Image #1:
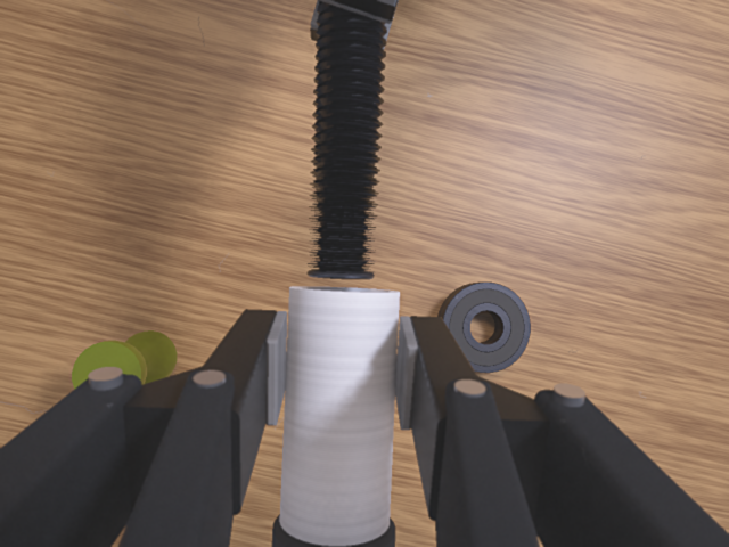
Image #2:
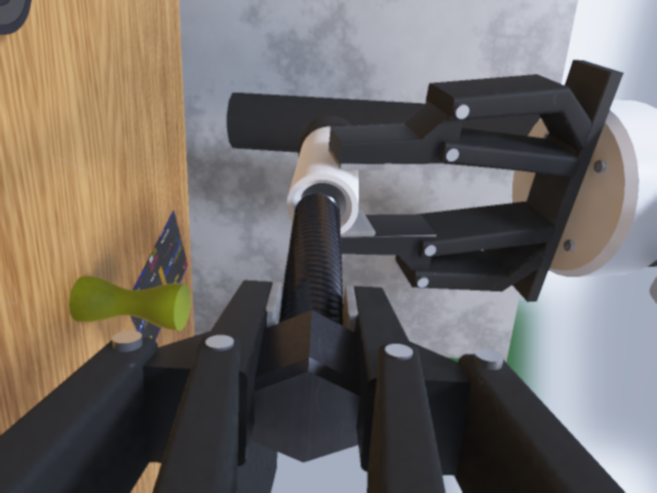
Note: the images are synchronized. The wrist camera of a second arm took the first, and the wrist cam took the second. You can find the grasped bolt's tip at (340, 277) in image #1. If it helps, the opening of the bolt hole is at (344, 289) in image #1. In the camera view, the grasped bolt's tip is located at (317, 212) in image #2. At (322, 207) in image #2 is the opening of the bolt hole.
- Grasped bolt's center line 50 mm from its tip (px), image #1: (350, 52)
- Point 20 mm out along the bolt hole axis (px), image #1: (348, 200)
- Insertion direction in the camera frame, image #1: [-0.04, 1.00, 0.01]
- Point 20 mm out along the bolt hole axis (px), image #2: (318, 235)
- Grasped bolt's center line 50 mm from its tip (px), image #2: (312, 301)
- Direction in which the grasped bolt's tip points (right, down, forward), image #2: [0.01, -0.51, 0.86]
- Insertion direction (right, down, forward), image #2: [0.05, -0.50, 0.86]
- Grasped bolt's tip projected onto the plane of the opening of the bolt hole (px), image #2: (317, 209)
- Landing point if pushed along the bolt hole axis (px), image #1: (340, 289)
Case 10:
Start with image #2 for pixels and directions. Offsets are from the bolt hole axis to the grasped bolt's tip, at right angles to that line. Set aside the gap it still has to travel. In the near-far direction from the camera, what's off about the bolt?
It's too far from the camera.
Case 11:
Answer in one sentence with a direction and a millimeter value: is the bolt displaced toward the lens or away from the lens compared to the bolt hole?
It is displaced 1.1 mm away from the lens.
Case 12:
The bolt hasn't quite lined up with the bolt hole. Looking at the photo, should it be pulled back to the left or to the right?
It should be pulled back to the right.
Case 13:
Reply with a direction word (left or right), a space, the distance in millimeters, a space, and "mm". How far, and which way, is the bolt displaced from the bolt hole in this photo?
left 1.5 mm
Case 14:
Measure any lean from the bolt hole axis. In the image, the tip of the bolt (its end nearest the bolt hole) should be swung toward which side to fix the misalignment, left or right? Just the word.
right
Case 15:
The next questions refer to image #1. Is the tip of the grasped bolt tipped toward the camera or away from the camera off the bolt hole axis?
Away
